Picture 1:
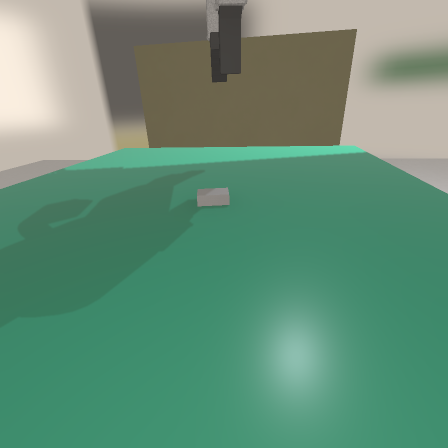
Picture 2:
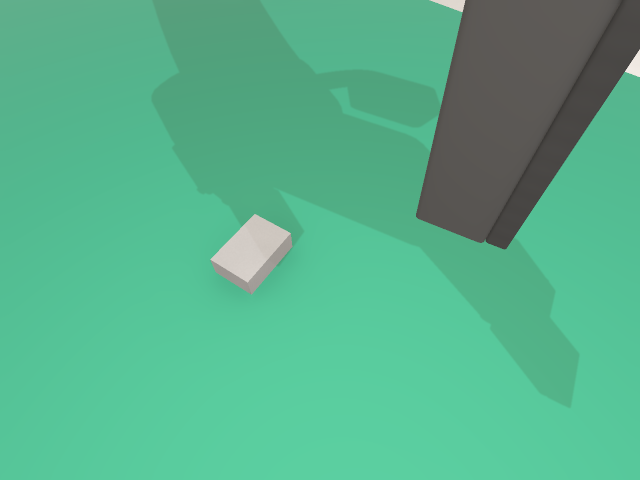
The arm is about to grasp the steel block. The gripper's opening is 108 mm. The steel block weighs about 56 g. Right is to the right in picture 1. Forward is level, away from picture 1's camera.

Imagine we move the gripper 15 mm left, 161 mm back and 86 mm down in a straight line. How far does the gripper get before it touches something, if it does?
All the way
